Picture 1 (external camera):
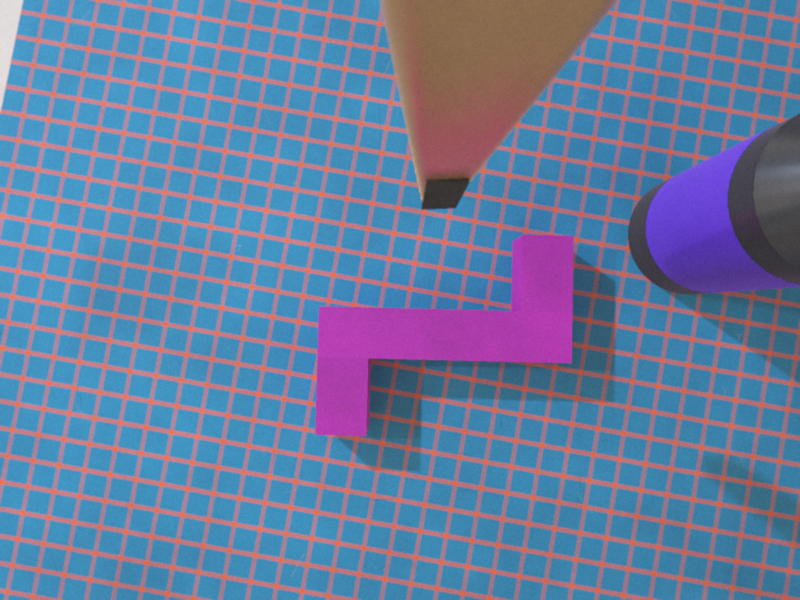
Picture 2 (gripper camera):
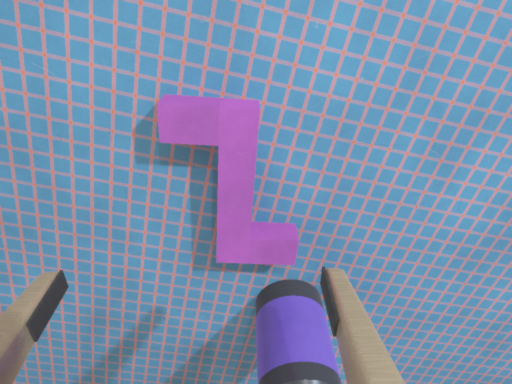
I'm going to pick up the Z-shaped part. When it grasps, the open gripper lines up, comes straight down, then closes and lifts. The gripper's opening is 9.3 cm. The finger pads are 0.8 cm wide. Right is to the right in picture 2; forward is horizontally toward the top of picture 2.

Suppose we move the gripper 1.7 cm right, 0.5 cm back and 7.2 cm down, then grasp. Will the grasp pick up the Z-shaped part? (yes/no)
yes

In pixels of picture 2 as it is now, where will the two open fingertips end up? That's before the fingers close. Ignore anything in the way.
(156, 188) and (326, 187)

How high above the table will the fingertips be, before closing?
1.1 cm

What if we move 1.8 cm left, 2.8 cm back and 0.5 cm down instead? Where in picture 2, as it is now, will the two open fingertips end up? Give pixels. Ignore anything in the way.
(46, 319) and (270, 316)
